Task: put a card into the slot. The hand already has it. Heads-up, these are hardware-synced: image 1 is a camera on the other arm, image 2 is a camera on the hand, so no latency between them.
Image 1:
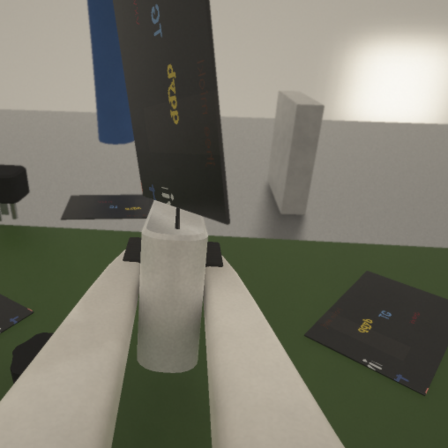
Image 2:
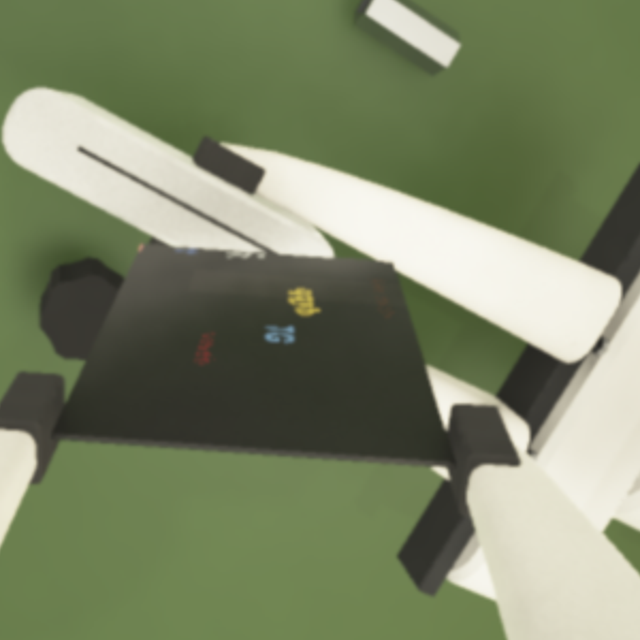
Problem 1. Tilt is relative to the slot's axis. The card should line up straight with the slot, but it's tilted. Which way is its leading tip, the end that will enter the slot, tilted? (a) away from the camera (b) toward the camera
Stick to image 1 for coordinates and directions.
a

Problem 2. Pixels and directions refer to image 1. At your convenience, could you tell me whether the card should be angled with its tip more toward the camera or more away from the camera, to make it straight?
Toward

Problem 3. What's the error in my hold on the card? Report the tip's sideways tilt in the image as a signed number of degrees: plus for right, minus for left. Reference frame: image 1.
11°

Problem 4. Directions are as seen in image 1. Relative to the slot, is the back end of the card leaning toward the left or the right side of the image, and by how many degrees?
Toward the left side, 11 degrees

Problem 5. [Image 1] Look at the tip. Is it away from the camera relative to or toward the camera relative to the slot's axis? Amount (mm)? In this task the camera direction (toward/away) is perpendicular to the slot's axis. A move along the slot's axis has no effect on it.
Toward, 18.7 mm

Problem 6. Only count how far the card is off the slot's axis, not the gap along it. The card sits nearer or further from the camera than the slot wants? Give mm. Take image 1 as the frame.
Nearer, 18.7 mm.

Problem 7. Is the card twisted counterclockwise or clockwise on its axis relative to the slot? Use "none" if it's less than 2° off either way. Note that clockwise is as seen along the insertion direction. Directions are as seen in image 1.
Counterclockwise

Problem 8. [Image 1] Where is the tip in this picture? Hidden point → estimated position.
x=177, y=207

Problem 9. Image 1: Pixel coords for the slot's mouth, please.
x=178, y=209

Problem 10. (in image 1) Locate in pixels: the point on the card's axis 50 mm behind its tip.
x=150, y=4

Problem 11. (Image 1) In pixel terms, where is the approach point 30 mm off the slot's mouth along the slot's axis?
x=184, y=112

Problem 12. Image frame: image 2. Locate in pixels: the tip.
x=267, y=254

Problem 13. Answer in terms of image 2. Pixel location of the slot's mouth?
x=191, y=209

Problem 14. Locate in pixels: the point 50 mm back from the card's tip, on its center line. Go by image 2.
x=260, y=345

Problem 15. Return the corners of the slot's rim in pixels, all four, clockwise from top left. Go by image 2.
x=83, y=147, x=298, y=263, x=295, y=268, x=80, y=152

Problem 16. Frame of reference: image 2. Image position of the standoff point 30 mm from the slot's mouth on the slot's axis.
x=185, y=222

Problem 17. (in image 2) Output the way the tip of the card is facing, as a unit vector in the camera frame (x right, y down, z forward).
[0.03, -0.41, 0.91]

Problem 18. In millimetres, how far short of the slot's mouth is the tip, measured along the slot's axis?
4.1 mm

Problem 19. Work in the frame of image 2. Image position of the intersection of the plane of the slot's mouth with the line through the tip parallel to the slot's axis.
x=266, y=251

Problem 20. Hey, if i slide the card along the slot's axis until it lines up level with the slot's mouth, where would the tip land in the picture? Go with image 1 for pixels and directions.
x=176, y=221

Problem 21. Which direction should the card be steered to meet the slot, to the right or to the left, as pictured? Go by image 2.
It should be steered to the left.
